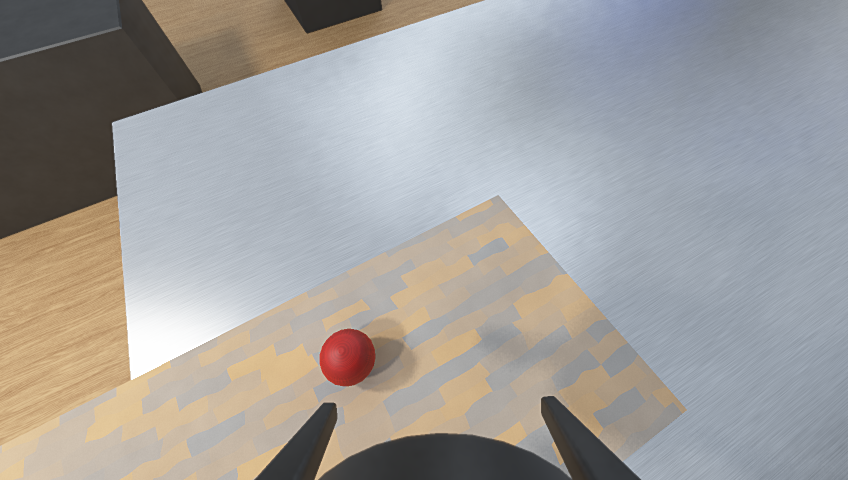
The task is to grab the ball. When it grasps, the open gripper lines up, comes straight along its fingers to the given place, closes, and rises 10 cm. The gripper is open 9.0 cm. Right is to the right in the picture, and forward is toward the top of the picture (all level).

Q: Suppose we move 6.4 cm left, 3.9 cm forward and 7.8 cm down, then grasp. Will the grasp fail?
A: No

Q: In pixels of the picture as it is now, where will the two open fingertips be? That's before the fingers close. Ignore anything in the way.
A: (283, 357) and (410, 353)

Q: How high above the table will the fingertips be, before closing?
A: 2.4 cm

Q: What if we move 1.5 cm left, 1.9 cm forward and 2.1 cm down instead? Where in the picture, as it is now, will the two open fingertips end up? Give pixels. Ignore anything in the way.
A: (324, 374) and (495, 369)

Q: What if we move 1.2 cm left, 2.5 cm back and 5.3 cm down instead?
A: (334, 469) and (499, 465)

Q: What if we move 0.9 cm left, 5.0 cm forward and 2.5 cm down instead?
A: (344, 318) and (498, 313)

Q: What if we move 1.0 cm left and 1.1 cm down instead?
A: (321, 412) and (512, 407)
